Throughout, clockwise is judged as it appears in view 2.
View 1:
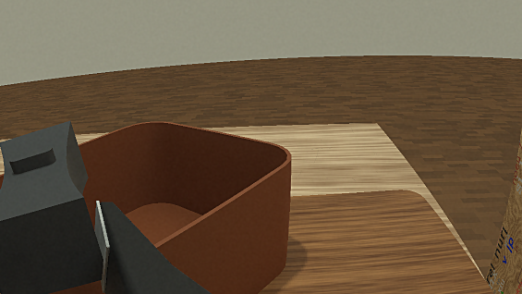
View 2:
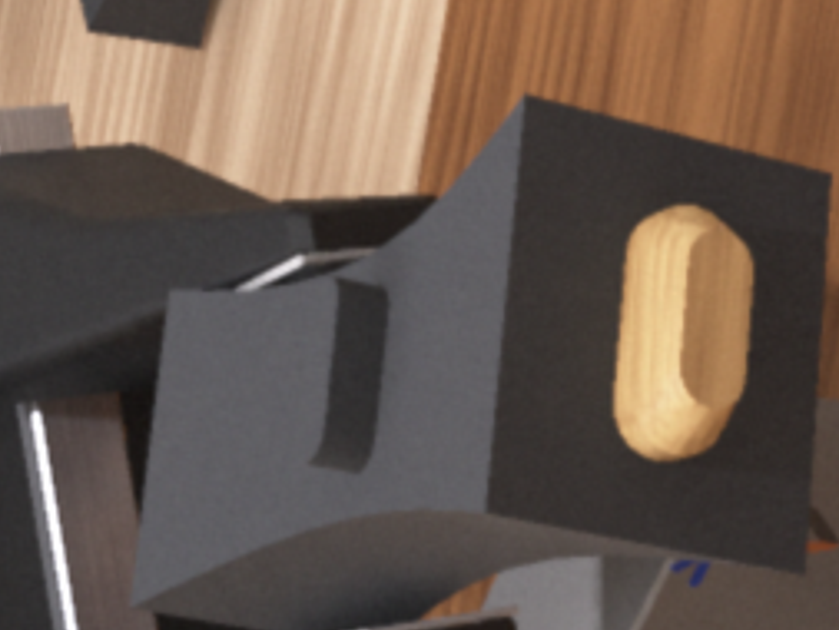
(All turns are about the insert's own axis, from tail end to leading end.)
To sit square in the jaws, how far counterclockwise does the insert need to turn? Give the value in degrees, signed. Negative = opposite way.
18
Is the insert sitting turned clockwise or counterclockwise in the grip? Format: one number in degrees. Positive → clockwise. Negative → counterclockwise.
18
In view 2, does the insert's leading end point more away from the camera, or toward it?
Toward
